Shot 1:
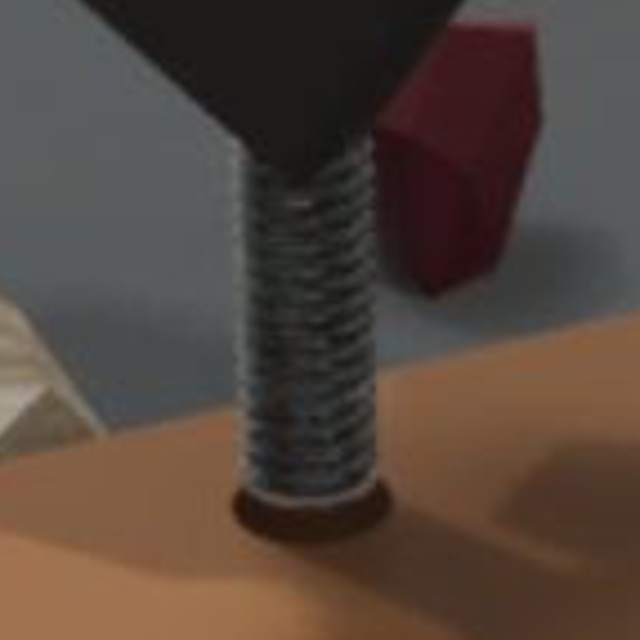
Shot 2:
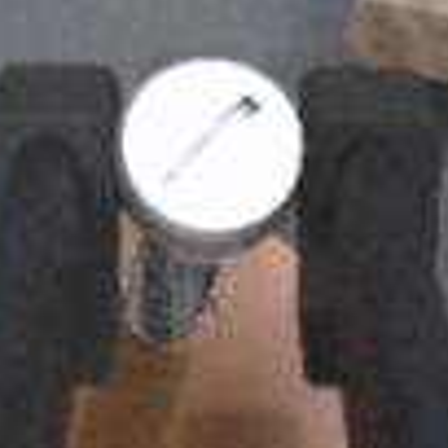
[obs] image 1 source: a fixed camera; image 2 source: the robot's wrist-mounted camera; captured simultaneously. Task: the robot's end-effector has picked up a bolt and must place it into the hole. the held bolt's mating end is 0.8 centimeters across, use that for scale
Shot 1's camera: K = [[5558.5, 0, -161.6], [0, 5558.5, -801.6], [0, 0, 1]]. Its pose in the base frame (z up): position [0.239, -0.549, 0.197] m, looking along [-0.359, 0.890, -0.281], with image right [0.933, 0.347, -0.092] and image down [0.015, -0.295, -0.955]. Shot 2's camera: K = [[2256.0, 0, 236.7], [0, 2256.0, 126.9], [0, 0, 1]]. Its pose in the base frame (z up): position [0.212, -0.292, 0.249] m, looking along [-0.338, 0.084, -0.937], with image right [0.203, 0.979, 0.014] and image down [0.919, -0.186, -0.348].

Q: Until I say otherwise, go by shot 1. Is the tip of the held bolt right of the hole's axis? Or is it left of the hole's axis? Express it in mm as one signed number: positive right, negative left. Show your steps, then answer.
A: Bottom at (308, 480), hole at (312, 502)
Gap along the axis ≈ 1.8 mm
Pushed straight in, it lands at (310, 509)
Its miss has a component of 2.5 px left
Scale that way ≈ 17.86 px/mm
Offset = 2.5 / 17.86 = 0.1 mm
=> -0.1
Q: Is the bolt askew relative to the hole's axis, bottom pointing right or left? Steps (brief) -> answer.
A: Bottom at (308, 480)
10 mm back along its center line: (304, 313)
If it were straight, that would be at (295, 320)
The difference has a component of 9.5 px right
At about 18.05 px/mm, that's 9.5 / 18.05 = 0.5 mm
Its top leans asin(0.5 / 10) = 3° that way, so its bottom points left
=> Left
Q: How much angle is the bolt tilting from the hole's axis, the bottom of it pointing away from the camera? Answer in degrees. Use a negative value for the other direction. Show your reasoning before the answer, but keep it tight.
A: Bottom at (308, 480)
10 mm back along its center line: (304, 313)
If it were straight, that would be at (295, 320)
The difference has a component of 7.3 px away from the camera
At about 8.64 px/mm, that's 7.3 / 8.64 = 0.8 mm
Its top leans asin(0.8 / 10) = 5° that way, so its bottom points toward the camera
=> -5
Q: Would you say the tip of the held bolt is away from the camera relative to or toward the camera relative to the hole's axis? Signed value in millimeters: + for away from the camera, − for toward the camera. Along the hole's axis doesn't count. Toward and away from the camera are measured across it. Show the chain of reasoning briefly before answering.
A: Shot 1: bottom at (308, 480), hole at (312, 502)
Shot 2: bottom at (162, 306), hole at (170, 309)
Let g be the gap along the axis, d the offset away from shot 1's camera, and s the offset to the right in shot 1
s ≈ -0.1 mm
In shot 1 it looks 1.2 mm out along the axis: 0.87 g + 0.5 d = 1.2
In shot 2 it looks -0.7 mm across the axis (right is positive): 0.9 d + 0.44 s = -0.7
Solving: g = 1.8 mm, d = -0.7 mm
=> -0.7
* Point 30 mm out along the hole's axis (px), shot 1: (274, 14)
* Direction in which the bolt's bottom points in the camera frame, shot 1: [0.04, 0.98, 0.20]
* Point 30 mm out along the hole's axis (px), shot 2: (165, 212)
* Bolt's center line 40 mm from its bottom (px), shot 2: (204, 172)
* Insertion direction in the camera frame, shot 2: [-0.01, 0.35, 0.94]
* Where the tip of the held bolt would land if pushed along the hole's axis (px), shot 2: (163, 311)
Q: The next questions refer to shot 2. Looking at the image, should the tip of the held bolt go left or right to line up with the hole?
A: Right
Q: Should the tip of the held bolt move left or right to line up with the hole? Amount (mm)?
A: Right, 0.7 mm
